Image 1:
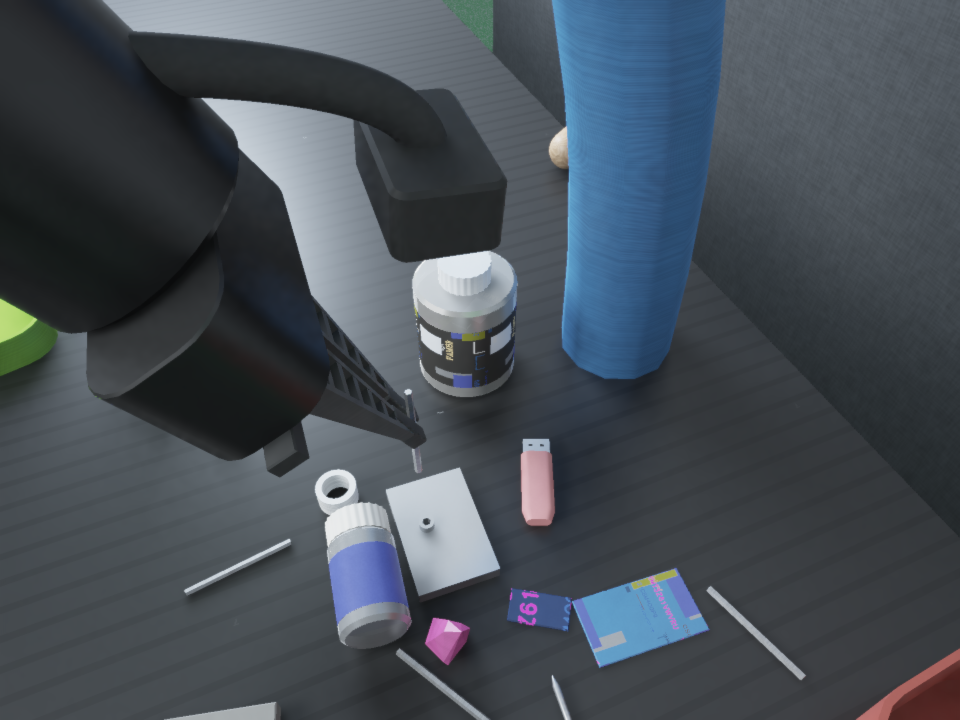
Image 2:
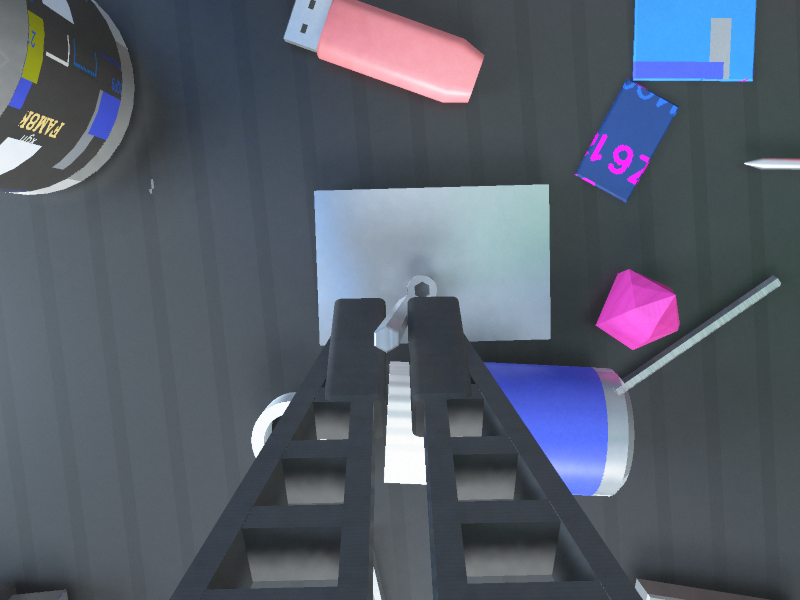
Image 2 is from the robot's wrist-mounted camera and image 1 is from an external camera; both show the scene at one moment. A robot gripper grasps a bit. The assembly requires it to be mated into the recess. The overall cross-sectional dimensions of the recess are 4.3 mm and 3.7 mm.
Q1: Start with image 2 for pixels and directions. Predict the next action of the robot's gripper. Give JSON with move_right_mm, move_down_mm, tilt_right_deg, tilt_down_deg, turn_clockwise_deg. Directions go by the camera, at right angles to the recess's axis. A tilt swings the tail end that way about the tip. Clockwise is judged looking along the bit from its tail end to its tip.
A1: {"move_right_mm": 4.4, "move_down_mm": -0.1, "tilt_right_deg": 4, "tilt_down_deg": 0, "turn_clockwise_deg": 0}
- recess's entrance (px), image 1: [426, 521]
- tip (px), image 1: [418, 470]
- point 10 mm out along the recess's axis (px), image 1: [425, 510]
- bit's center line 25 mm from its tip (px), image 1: [413, 434]
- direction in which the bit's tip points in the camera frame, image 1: [0.02, 0.72, 0.70]
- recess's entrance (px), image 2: [422, 290]
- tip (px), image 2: [407, 304]
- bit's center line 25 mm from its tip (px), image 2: [399, 317]
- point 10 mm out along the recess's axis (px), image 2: [423, 293]
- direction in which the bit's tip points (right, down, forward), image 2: [0.06, -0.08, 1.00]
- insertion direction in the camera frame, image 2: [0.00, -0.08, 1.00]
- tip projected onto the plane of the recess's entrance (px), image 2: [404, 290]
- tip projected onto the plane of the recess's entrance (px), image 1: [423, 513]
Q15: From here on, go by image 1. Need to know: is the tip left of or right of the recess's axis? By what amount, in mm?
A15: 0.8 mm left
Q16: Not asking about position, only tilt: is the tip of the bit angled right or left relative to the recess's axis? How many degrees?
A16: 0 degrees
